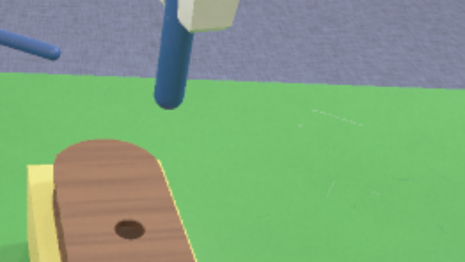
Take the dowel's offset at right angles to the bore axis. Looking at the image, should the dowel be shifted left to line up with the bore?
Yes
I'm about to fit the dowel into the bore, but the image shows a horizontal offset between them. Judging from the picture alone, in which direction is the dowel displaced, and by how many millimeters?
Right, 5.7 mm.
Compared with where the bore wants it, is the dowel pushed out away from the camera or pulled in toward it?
Pushed out
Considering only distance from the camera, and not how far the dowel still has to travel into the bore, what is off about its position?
It is too far from the camera
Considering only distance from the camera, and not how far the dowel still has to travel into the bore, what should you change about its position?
Move it closer to the camera
